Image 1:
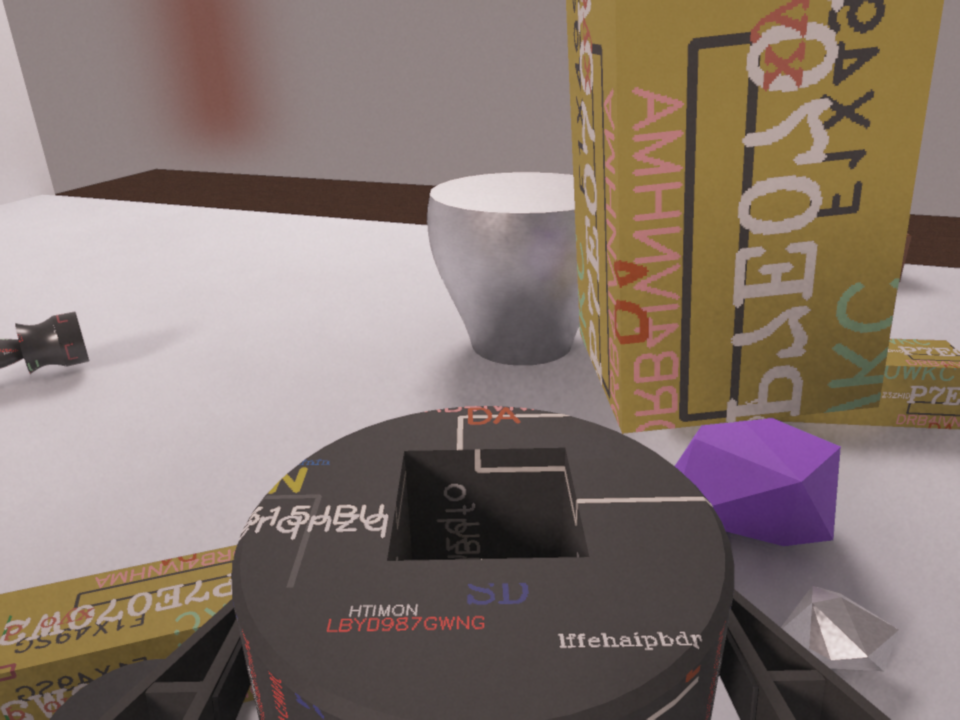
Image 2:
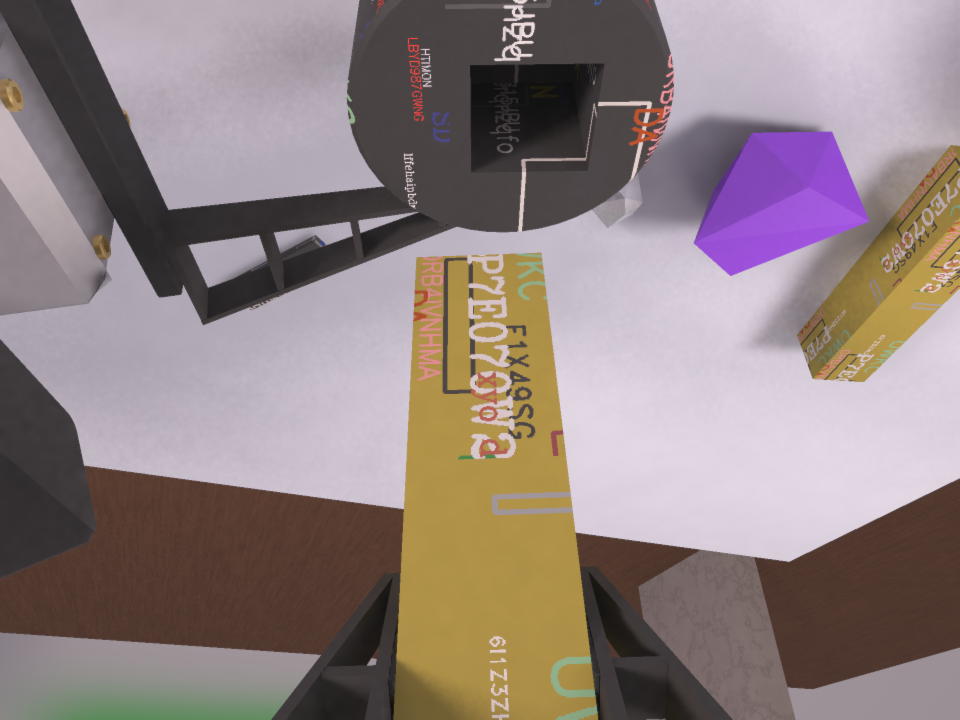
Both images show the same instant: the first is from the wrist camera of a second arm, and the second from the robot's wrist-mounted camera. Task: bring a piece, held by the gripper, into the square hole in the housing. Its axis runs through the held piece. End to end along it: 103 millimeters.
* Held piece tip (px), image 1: (708, 365)
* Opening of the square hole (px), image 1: (486, 497)
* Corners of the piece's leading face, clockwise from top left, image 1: (579, 333), (773, 312), (878, 407), (622, 433)
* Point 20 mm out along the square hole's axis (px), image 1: (484, 364)
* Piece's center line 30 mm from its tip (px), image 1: (720, 62)
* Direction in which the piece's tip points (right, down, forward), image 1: [0.10, 0.90, 0.43]
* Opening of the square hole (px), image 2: (533, 121)
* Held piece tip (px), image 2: (480, 299)
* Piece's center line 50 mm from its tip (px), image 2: (488, 526)
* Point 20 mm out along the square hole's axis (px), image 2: (540, 191)
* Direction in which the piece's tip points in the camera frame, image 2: [-0.02, -0.76, 0.65]
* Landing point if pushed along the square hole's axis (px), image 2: (477, 214)
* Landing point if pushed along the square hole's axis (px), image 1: (683, 547)

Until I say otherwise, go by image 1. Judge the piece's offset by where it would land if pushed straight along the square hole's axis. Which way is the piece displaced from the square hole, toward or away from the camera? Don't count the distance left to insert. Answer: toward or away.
toward

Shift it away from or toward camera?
Away

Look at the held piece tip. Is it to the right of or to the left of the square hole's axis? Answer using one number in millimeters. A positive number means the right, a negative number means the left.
25

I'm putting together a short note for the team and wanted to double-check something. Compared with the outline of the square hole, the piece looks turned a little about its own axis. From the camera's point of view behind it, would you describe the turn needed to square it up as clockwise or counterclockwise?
Clockwise

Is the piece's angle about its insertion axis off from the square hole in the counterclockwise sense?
Yes.

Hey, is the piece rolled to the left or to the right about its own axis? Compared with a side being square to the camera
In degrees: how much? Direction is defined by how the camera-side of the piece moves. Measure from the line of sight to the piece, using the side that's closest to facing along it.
Right, 19 degrees

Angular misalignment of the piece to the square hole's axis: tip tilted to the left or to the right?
Right
